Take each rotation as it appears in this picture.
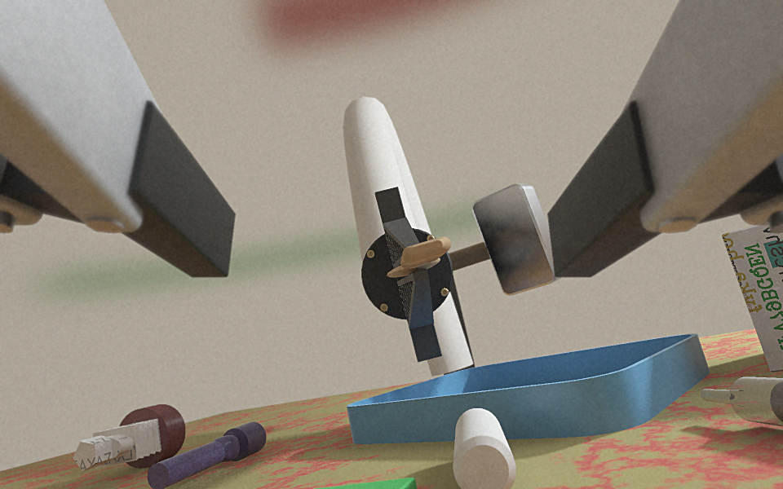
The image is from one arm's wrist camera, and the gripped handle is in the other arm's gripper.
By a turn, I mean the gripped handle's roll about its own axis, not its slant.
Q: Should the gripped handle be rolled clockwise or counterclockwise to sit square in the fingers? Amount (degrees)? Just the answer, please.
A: 2° clockwise
